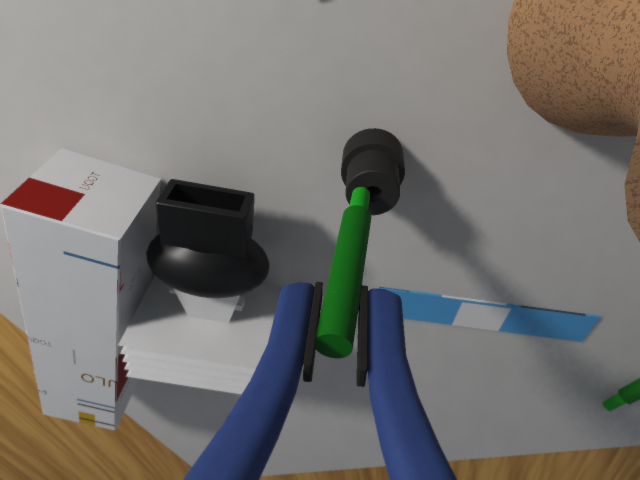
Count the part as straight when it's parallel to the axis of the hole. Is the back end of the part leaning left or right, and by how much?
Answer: Left, 5°
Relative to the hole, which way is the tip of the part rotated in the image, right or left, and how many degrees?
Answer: Right, 5 degrees
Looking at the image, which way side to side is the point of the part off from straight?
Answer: Right
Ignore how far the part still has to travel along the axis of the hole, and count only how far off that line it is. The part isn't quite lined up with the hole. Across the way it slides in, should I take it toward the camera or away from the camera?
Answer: away
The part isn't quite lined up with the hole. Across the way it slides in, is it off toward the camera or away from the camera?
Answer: toward
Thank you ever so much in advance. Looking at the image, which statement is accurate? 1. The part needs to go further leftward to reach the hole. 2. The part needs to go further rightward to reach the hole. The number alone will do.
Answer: 2
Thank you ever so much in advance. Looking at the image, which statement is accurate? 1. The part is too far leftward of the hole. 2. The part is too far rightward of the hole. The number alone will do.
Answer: 1
